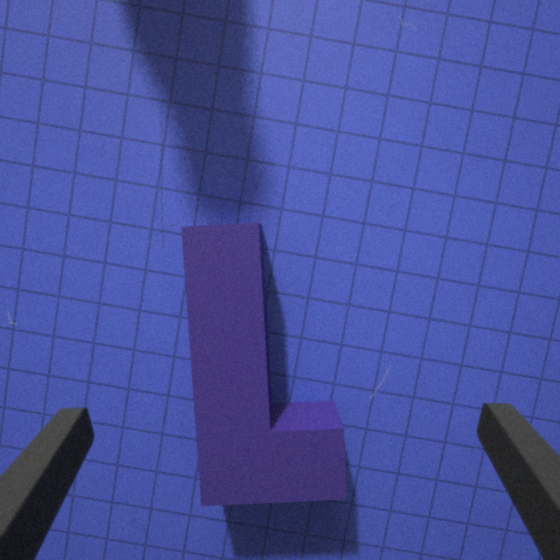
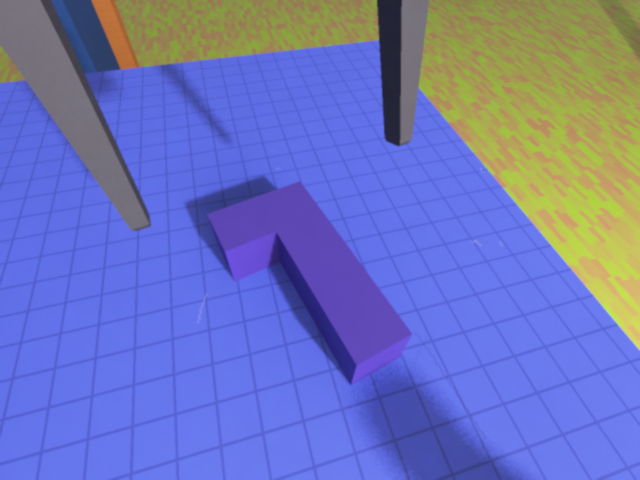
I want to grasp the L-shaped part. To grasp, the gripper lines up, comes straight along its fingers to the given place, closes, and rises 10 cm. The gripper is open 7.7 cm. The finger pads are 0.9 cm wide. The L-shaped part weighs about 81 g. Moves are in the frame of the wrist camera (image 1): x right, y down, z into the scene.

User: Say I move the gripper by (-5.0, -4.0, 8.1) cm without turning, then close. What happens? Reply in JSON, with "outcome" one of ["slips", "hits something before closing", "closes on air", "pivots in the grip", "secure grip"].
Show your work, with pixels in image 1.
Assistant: Open fingertips: (56, 248) and (252, 245)
Their height above the table: 0.6 cm
Way in: a finger hits the L-shaped part at (249, 277).
Answer: {"outcome": "hits something before closing"}
